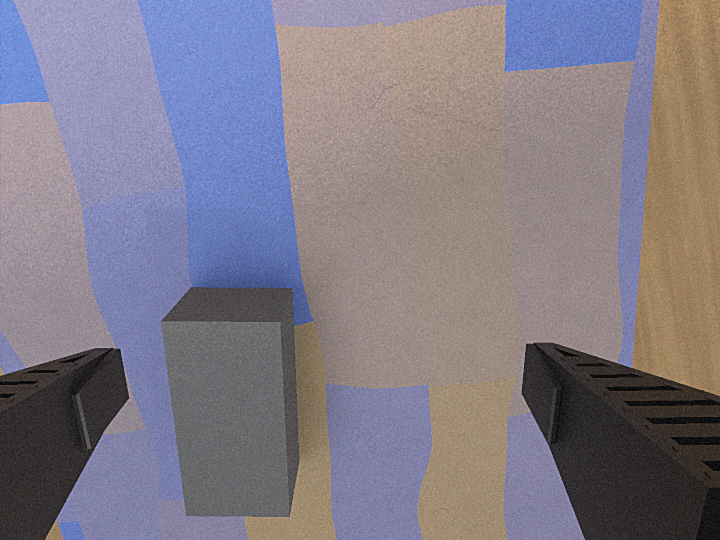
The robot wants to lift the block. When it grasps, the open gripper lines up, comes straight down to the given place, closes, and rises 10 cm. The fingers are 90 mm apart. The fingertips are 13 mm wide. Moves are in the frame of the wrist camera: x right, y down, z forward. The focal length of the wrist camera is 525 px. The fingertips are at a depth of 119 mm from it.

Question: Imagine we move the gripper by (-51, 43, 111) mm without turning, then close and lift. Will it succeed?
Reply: Yes

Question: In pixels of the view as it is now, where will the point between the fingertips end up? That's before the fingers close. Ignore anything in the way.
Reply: (223, 419)

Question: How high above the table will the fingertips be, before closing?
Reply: 34 mm
